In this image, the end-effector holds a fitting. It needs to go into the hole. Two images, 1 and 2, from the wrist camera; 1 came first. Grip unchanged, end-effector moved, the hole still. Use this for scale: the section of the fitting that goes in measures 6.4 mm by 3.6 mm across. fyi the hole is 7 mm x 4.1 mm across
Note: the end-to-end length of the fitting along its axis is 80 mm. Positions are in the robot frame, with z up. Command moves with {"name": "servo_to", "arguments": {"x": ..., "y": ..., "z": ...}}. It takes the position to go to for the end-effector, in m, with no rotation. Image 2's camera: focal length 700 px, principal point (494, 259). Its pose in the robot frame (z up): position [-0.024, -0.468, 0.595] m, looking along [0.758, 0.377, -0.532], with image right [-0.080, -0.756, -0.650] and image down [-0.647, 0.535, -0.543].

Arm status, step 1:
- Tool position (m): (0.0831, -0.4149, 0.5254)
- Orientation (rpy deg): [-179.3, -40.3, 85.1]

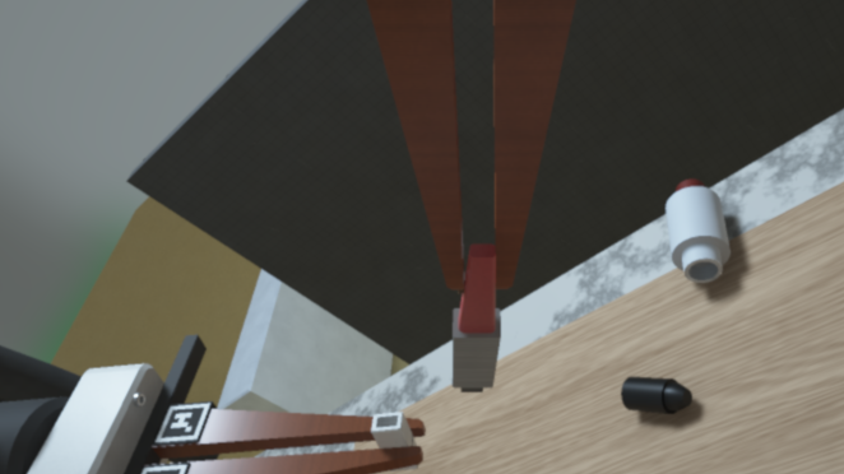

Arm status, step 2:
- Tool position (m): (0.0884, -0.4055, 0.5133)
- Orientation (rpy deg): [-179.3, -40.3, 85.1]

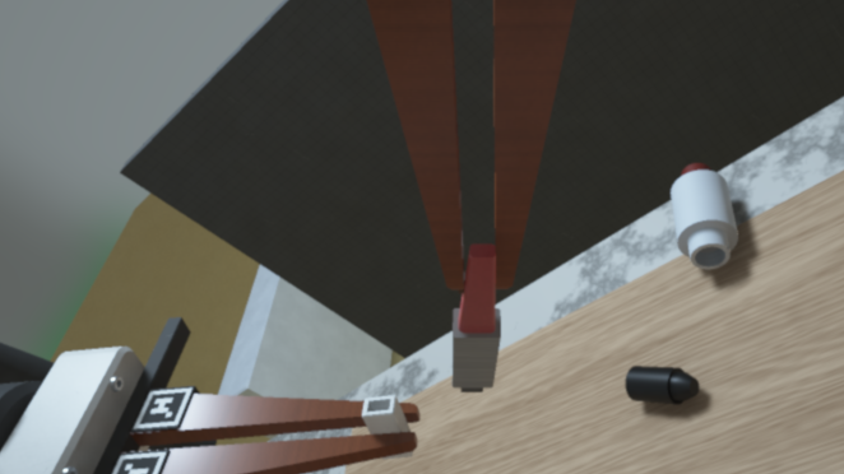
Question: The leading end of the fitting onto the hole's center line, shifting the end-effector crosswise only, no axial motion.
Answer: {"name": "servo_to", "arguments": {"x": 0.0893, "y": -0.3810, "z": 0.5281}}
